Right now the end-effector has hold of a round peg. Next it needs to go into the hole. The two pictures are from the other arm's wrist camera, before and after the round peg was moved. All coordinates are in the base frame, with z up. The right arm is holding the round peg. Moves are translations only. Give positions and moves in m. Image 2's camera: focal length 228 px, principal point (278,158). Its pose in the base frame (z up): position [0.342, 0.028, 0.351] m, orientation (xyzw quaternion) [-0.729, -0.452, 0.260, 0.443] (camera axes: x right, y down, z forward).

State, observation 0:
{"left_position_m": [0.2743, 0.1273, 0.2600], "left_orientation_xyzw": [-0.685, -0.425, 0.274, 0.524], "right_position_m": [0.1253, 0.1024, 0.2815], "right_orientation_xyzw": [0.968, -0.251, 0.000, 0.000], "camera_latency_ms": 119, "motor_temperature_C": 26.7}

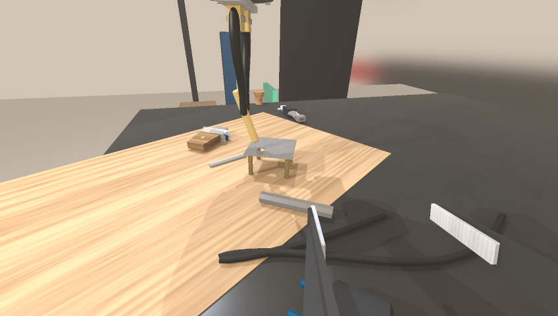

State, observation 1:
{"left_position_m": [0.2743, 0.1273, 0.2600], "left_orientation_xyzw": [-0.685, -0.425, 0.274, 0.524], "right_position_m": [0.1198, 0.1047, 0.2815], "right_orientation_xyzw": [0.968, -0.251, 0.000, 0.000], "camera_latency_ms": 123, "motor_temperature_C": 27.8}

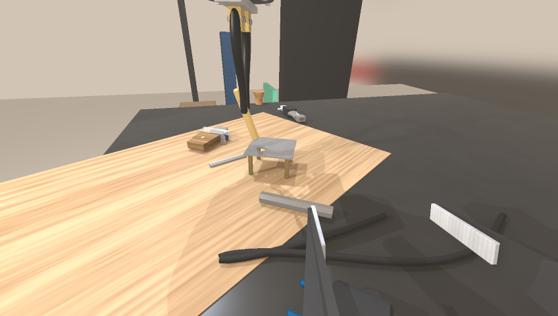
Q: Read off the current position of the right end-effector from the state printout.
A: [0.1198, 0.1047, 0.2815]

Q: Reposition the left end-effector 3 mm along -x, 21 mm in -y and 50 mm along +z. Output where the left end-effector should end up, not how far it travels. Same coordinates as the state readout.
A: [0.2713, 0.1063, 0.3100]

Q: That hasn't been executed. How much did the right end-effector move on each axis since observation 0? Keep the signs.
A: [-0.0055, 0.0023, 0.0000]
